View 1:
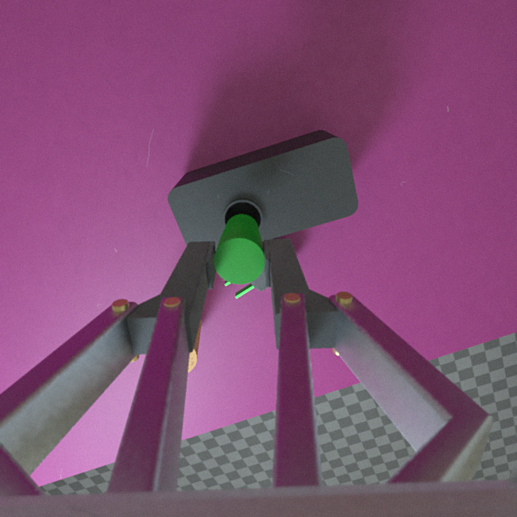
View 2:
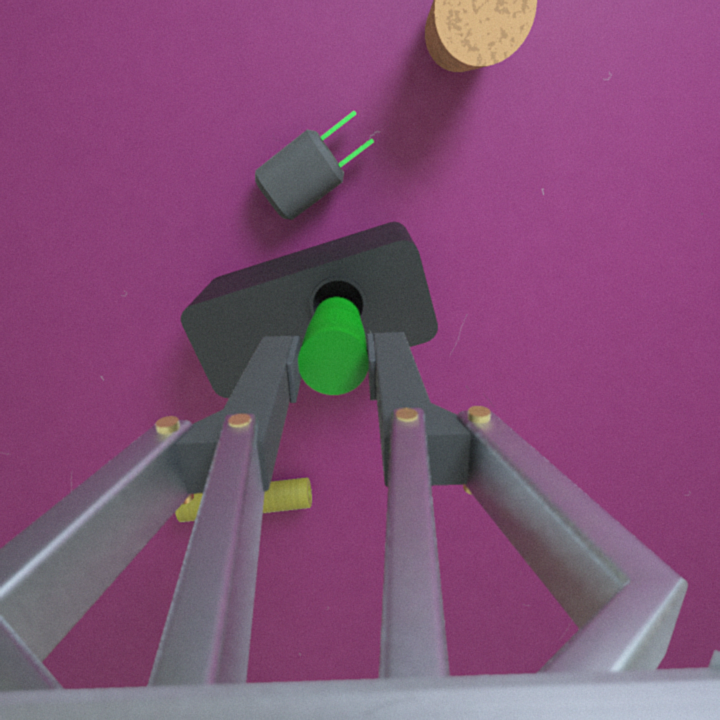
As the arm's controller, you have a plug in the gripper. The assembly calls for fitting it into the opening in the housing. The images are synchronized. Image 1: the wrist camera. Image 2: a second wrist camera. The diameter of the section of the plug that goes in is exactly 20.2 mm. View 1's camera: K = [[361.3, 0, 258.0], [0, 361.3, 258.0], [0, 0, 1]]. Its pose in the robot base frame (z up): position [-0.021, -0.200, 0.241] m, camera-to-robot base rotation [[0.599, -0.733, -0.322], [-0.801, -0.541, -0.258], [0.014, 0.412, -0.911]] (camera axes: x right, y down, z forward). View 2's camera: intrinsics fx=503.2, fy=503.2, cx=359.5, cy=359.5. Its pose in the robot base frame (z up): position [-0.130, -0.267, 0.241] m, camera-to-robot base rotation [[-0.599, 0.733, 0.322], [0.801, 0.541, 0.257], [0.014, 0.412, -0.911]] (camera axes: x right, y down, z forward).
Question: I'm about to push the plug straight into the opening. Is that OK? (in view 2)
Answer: Yes. It's lined up and straight, so slide it straight in.
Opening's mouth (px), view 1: (242, 219)
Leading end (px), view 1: (241, 230)
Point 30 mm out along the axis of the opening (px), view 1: (241, 239)
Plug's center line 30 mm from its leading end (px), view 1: (240, 253)
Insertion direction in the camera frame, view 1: [-0.01, -0.41, 0.91]
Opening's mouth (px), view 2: (338, 305)
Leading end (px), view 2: (336, 319)
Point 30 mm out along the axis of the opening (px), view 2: (336, 332)
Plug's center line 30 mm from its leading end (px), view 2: (334, 351)
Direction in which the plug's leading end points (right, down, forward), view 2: [-0.01, -0.41, 0.91]
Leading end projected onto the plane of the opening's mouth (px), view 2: (338, 305)
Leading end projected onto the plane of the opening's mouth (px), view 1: (242, 219)
